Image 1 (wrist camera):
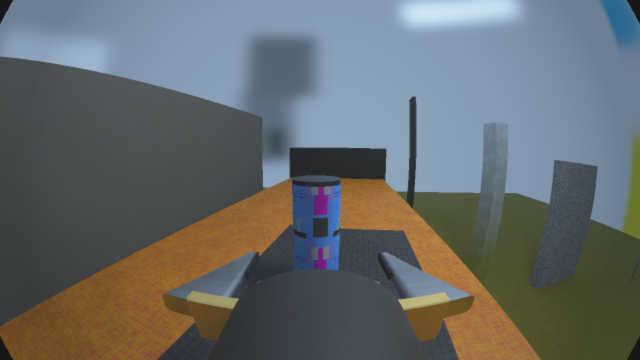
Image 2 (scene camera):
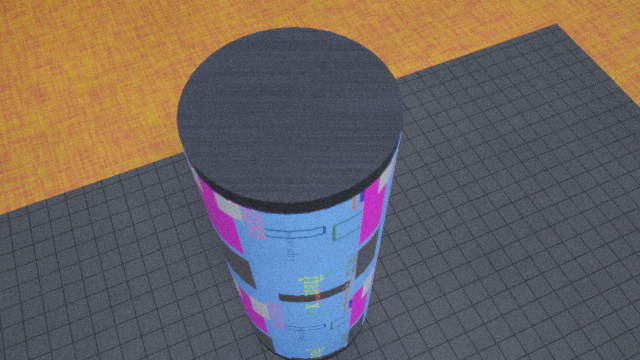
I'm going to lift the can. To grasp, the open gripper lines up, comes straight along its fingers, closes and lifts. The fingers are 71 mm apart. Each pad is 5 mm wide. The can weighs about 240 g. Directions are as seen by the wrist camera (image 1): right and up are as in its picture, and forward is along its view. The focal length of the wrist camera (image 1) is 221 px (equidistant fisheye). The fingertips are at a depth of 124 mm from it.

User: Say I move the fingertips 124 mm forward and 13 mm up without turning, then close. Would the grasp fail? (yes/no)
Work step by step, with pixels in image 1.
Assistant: Open fingertips: (287, 208) and (350, 208)
Their height above the table: 99 mm
Way in: clear.
The fingers overlap it by 30 mm from their tips.
Width at the pads: 52 mm
Once gripped, the pads press on it head-on.
Weight: about 240 g
Center of mass: (316, 236)
The pads can hold that.
Answer: no
